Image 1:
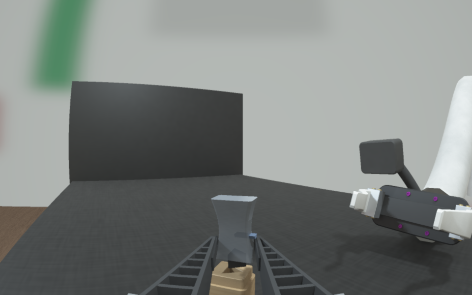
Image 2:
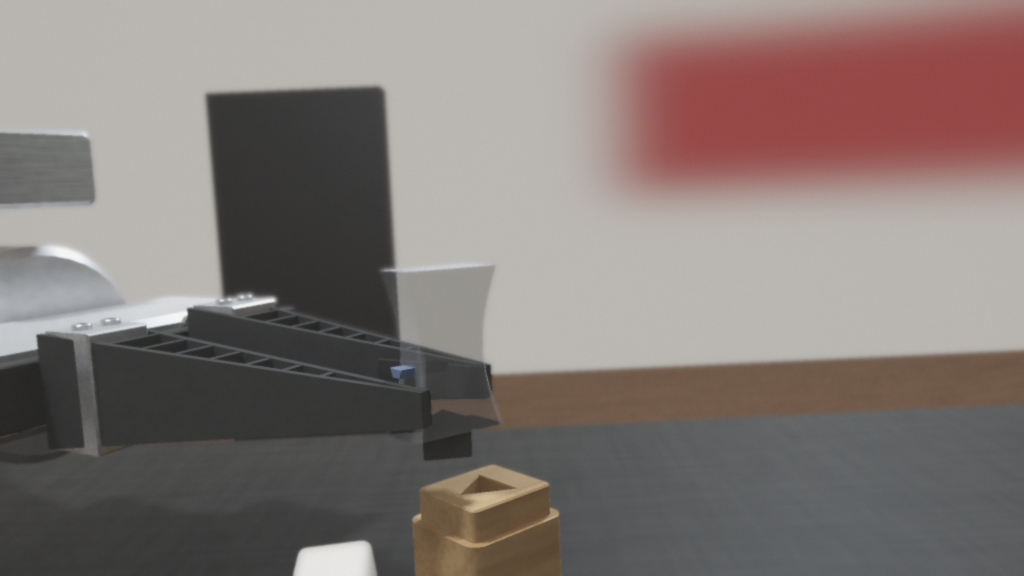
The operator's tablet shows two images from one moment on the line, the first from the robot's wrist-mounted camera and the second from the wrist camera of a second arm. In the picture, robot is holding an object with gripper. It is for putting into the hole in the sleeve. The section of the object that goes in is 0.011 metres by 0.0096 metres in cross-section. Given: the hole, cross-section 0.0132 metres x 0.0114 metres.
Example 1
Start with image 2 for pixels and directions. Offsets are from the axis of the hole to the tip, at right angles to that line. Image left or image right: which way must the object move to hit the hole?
Image right
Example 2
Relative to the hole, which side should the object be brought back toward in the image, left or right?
Right
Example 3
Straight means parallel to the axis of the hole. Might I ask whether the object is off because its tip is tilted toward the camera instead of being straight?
Yes
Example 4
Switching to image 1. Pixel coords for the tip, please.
(236, 265)
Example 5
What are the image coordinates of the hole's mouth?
(231, 269)
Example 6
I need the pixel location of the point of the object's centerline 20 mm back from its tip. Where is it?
(235, 235)
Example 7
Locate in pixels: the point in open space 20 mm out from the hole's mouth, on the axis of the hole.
(231, 242)
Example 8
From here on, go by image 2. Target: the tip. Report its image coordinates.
(446, 455)
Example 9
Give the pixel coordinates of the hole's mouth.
(484, 485)
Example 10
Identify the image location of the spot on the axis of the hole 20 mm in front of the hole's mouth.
(480, 400)
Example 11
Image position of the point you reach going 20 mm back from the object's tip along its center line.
(443, 369)
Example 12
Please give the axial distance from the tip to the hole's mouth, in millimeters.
7 mm
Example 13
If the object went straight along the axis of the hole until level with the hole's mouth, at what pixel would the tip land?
(448, 486)
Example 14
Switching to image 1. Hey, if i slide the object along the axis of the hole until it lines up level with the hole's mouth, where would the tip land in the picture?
(236, 275)
